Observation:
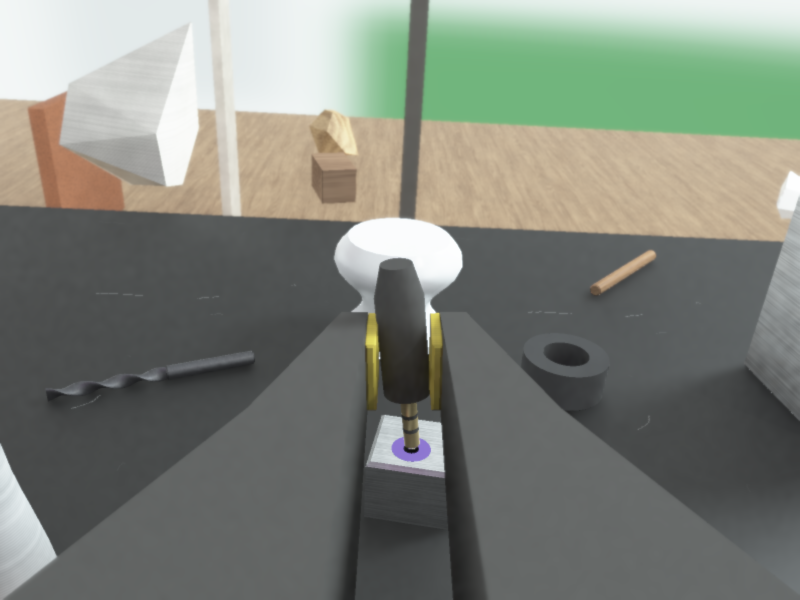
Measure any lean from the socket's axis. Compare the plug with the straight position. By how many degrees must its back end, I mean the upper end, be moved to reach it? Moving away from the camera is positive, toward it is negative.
-3°
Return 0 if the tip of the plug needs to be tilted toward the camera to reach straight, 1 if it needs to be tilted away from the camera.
1
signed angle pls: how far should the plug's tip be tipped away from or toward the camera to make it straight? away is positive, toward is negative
+3°
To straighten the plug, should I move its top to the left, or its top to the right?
Top to the right
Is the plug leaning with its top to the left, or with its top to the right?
Top to the left
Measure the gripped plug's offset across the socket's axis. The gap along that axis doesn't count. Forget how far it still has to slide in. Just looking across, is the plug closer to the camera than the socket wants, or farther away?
closer
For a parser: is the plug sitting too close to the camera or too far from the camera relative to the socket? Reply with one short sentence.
It is too close to the camera.
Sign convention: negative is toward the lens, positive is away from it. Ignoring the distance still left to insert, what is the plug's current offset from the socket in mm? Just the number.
-9.7
